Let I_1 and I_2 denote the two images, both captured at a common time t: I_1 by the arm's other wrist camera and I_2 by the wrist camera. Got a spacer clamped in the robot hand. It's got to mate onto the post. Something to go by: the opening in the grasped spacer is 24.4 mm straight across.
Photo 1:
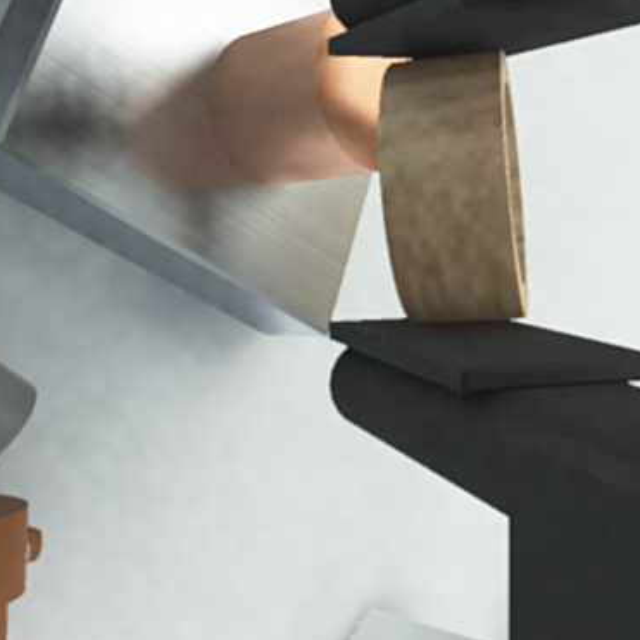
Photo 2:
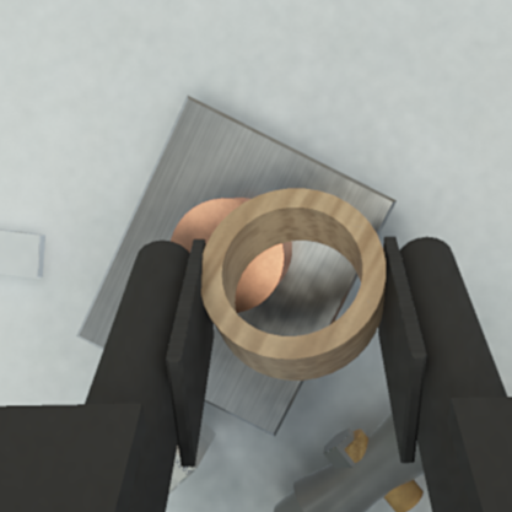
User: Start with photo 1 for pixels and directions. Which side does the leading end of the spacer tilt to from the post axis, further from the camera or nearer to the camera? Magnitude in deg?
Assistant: 30 degrees nearer
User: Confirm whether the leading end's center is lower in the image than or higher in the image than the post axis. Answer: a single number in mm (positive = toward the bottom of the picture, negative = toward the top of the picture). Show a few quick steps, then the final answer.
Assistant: Leading end at (403, 192), post at (376, 85)
Gap along the axis ≈ 9.5 mm
Pushed straight on, it lands at (347, 198)
Its miss has a component of 107.4 px toward the bottom of the picture
Scale that way ≈ 7.51 px/mm
Offset = 107.4 / 7.51 = 14.3 mm
Answer: 14.3
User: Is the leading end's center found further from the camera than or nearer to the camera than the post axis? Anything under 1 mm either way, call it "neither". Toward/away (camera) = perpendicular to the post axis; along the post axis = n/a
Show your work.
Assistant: Leading end at (403, 192), post at (376, 85)
Gap along the axis ≈ 9.5 mm
Pushed straight on, it lands at (347, 198)
Its miss has a component of 45.7 px nearer to the camera
Scale that way ≈ 4.99 px/mm
Offset = 45.7 / 4.99 = 9.2 mm
Answer: nearer
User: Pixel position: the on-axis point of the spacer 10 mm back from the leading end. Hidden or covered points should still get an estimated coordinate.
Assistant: (486, 185)
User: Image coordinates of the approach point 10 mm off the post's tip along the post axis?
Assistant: (434, 72)
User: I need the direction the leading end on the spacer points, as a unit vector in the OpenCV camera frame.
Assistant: [-0.95, 0.08, 0.30]
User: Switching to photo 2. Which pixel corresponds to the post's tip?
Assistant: (225, 256)
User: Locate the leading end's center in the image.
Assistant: (298, 298)
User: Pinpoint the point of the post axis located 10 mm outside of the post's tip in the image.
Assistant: (216, 261)
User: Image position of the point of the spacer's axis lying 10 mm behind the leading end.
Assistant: (293, 277)
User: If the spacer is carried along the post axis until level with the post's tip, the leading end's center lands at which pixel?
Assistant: (302, 291)
